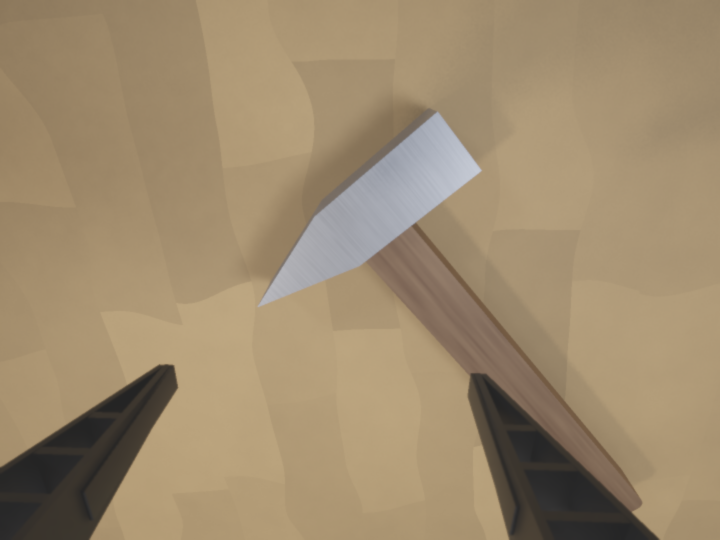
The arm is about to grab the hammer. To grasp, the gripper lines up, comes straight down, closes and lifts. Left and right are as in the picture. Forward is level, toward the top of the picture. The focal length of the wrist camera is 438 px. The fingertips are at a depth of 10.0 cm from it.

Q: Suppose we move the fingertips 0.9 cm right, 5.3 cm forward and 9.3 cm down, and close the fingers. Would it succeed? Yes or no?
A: No
